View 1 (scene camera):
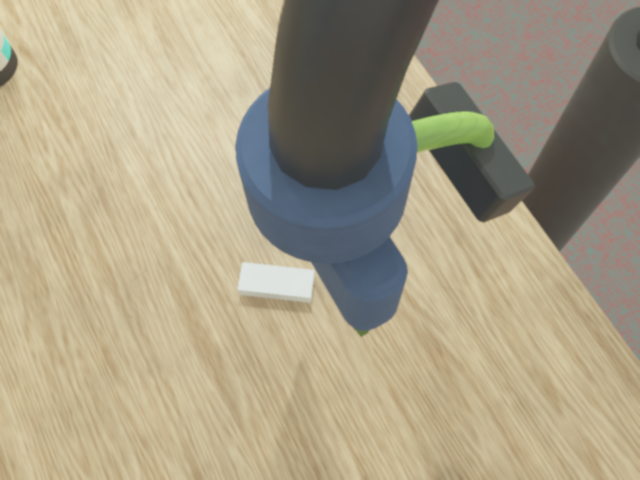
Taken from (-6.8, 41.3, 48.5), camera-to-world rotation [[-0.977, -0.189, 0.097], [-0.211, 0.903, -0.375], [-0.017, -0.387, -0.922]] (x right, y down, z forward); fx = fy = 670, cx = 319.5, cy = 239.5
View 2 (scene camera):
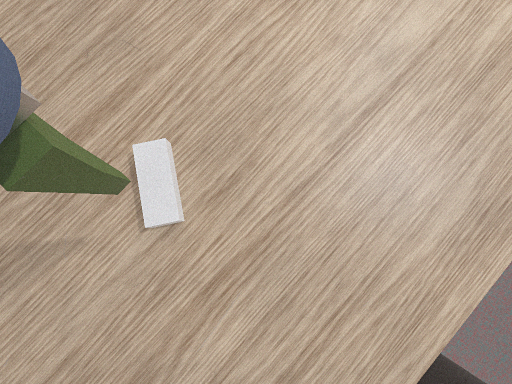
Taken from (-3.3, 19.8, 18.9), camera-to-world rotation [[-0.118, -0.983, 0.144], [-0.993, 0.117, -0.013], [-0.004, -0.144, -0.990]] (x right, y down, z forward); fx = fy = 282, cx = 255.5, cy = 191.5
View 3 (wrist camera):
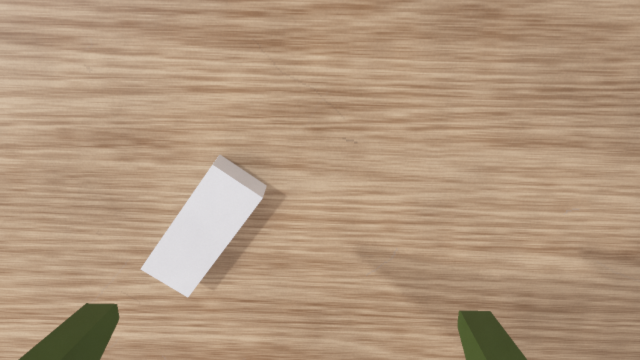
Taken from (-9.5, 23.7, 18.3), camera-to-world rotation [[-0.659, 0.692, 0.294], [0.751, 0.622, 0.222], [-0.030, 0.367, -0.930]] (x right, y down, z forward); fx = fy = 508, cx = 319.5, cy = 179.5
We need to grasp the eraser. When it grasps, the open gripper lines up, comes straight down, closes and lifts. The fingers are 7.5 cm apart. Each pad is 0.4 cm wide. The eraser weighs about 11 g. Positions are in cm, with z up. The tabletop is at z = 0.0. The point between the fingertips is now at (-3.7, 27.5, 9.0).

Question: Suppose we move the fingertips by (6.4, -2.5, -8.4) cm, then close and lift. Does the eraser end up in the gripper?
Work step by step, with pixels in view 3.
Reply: Open fingertips: (61, 247) and (247, 250)
Their height above the table: 0.6 cm
Way in: clear.
The fingers overlap it by 0.6 cm from their tips.
Width at the pads: 3.1 cm
Once gripped, the pads press on it about 10° from head-on.
Weight: about 11 g
Center of mass: (203, 227), 1.2 cm horizontally from the middle of where it's gripped
The pads can hold that.
Answer: Yes

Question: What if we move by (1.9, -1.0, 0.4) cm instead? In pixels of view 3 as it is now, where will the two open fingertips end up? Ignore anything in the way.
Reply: (28, 348) and (367, 355)

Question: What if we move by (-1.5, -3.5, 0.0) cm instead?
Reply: (10, 164) and (389, 168)

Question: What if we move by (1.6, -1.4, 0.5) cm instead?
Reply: (15, 331) and (362, 338)

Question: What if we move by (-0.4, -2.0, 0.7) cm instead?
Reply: (32, 264) and (410, 270)

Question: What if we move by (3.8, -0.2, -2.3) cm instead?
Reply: (70, 340) and (333, 345)
